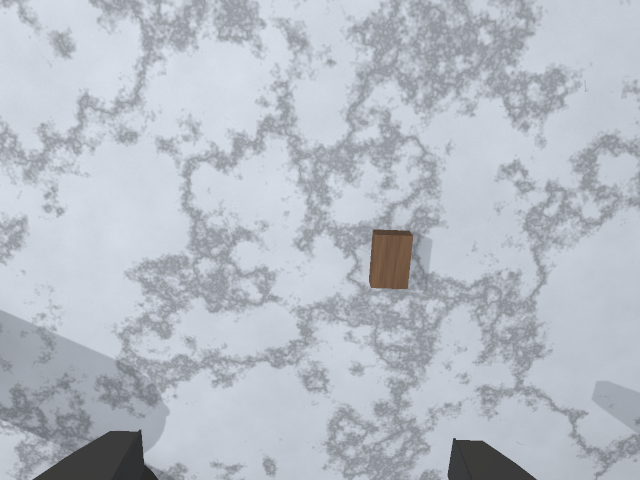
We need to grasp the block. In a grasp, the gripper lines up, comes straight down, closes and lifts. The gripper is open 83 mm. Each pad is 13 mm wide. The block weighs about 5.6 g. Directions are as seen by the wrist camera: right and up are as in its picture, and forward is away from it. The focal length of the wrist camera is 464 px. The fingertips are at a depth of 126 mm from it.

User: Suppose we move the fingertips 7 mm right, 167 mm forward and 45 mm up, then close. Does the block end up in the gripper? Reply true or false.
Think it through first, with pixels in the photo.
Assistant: Open fingertips: (254, 256) and (386, 261)
Their height above the table: 4 mm
Way in: a finger hits the block at (389, 256).
Answer: false

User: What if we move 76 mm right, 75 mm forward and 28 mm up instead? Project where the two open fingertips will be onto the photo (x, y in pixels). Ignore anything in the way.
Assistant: (387, 304) and (577, 310)
